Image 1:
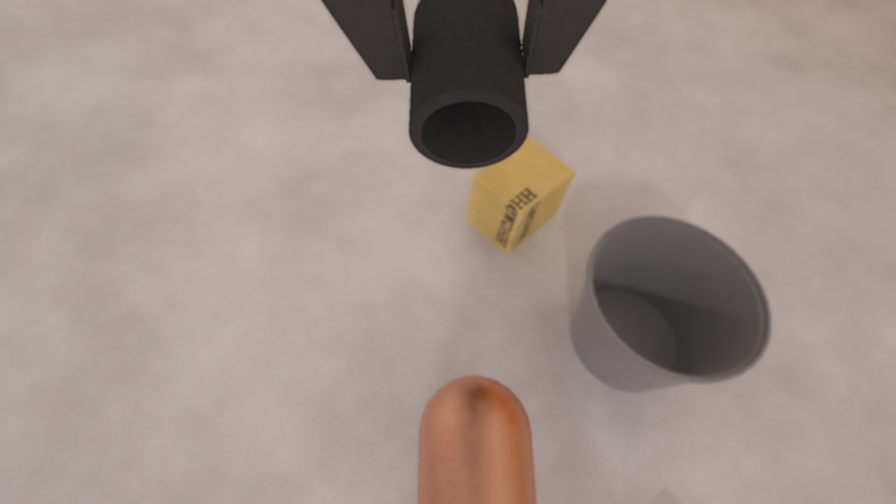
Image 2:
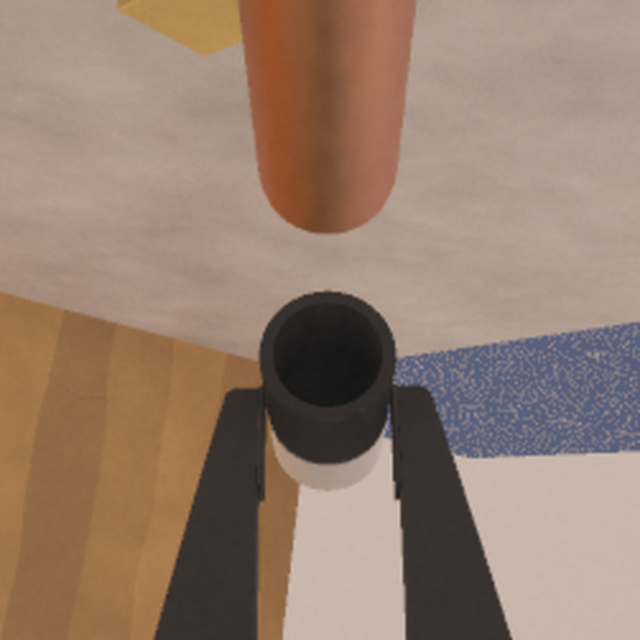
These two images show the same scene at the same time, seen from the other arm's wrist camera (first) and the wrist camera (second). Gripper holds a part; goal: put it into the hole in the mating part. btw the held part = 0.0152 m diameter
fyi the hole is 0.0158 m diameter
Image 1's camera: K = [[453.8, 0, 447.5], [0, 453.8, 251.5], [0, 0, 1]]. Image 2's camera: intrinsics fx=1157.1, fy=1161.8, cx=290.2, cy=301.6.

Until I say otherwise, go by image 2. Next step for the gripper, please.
Move the part 5.8 mm nearer to the camera. Then push it straight in.
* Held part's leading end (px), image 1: (473, 376)
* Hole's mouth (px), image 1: (468, 135)
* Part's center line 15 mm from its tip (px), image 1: (476, 496)
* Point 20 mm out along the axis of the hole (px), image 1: (471, 245)
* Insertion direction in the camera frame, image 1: [0.00, -0.91, 0.42]
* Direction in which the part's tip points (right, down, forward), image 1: [0.00, -0.91, 0.42]
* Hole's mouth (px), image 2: (327, 353)
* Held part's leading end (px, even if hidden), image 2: (327, 196)
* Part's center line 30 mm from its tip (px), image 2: (327, 45)
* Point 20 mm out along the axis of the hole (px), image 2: (327, 301)
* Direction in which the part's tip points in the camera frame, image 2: [0.03, 0.37, 0.93]
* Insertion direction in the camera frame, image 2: [0.03, 0.37, 0.93]
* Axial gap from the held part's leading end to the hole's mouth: 38.0 mm
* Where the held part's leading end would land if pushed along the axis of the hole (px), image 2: (328, 315)
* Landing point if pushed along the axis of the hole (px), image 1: (467, 156)
